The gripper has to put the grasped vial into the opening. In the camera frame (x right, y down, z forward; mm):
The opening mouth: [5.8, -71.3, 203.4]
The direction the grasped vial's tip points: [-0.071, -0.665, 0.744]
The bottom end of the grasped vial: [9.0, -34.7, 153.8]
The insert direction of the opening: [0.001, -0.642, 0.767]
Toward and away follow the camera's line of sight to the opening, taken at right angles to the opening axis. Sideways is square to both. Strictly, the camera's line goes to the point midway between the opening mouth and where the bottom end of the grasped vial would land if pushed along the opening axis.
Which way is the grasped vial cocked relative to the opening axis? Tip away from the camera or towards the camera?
Towards
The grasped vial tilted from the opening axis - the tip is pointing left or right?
Left
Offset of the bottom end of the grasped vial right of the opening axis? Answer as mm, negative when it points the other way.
4
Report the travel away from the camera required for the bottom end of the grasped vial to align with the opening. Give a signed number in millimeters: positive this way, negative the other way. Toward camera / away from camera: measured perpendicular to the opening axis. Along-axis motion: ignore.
4
